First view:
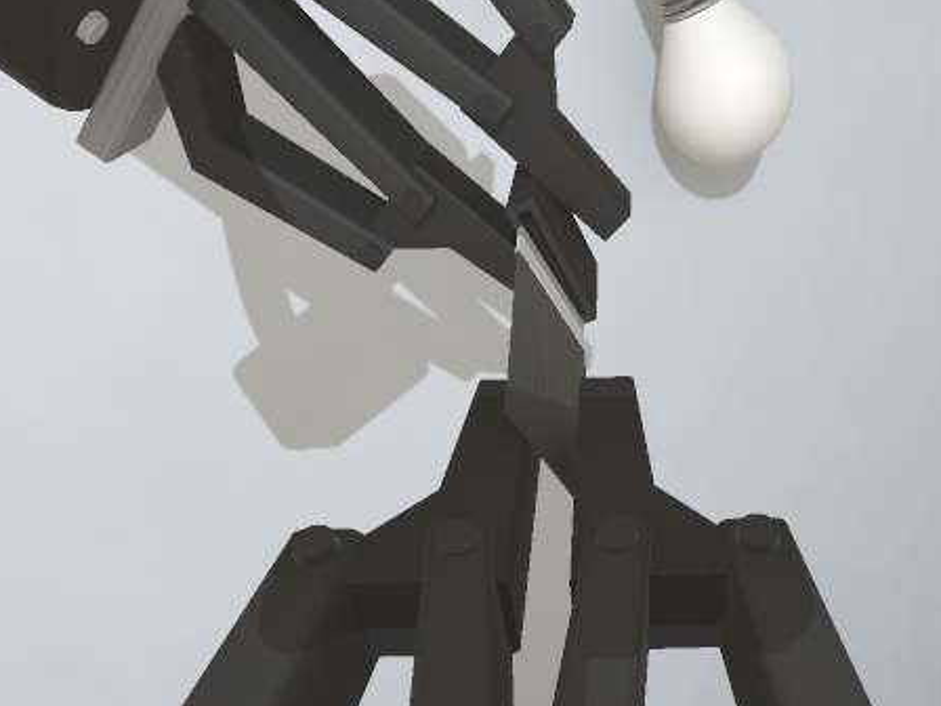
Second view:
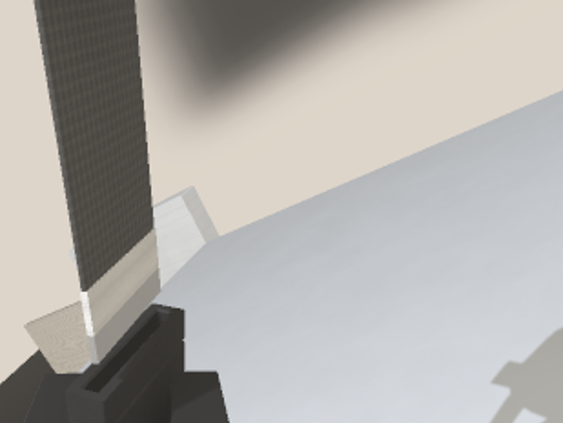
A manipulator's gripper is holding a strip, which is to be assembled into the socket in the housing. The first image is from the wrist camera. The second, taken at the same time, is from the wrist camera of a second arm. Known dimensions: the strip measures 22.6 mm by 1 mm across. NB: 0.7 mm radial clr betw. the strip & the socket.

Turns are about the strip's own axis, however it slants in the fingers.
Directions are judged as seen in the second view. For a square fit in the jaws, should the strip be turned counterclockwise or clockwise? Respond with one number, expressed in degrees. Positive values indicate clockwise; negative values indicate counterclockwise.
26

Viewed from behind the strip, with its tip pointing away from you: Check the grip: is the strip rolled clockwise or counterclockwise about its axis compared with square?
Counterclockwise

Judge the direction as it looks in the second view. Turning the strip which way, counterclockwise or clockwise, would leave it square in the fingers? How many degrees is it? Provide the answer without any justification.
26° clockwise

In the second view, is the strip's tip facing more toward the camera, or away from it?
Away
